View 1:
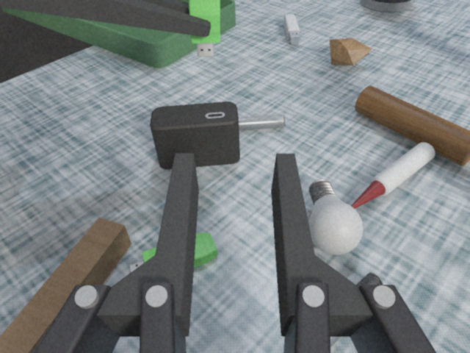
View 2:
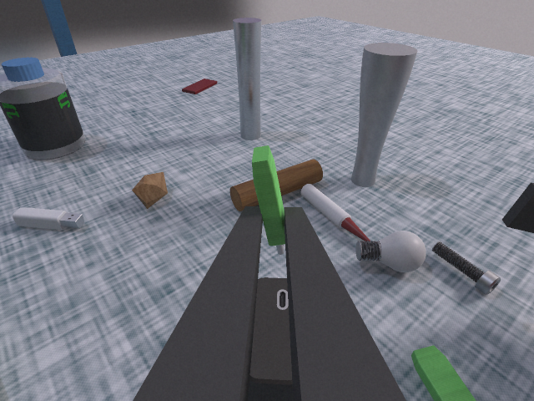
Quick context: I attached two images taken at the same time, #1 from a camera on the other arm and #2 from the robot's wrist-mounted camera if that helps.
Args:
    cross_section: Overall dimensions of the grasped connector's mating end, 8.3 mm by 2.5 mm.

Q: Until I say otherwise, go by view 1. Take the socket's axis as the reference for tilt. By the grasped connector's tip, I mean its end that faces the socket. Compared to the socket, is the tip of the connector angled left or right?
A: Left.

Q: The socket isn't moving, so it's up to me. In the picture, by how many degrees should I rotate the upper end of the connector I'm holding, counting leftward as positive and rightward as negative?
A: 4°

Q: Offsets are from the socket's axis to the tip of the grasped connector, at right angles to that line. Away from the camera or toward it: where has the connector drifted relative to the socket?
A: Away from it

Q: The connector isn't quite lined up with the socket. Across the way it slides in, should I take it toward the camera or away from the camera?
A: toward

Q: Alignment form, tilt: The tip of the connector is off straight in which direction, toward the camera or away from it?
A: The tip is off straight by 11° toward the camera.

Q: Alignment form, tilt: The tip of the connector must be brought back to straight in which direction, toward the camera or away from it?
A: The tip must be brought back 11° away from the camera.
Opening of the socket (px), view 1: [215, 115]
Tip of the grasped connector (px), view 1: [205, 56]
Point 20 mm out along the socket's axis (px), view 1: [212, 83]
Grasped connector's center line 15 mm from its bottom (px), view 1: [204, 24]
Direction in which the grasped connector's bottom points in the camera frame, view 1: [-0.02, 0.84, 0.54]
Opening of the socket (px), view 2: [282, 299]
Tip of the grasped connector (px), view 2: [281, 247]
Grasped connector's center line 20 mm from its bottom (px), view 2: [271, 204]
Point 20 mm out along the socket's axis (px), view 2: [284, 269]
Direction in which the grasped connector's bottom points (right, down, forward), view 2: [0.19, 0.83, 0.53]
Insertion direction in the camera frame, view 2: [0.00, 0.79, 0.61]
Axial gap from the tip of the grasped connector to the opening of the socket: 34 mm
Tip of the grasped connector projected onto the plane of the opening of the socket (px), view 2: [279, 303]
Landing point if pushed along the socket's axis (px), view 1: [211, 114]
